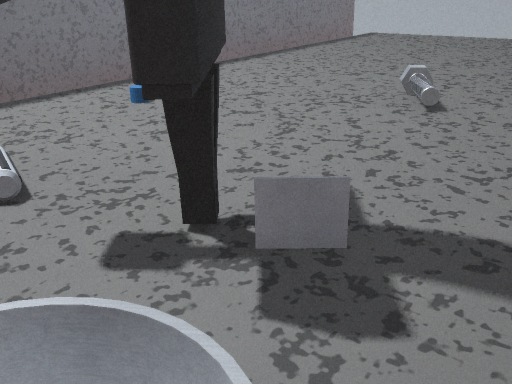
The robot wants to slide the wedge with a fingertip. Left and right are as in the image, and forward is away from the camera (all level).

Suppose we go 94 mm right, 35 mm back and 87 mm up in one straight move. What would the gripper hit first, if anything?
The wedge
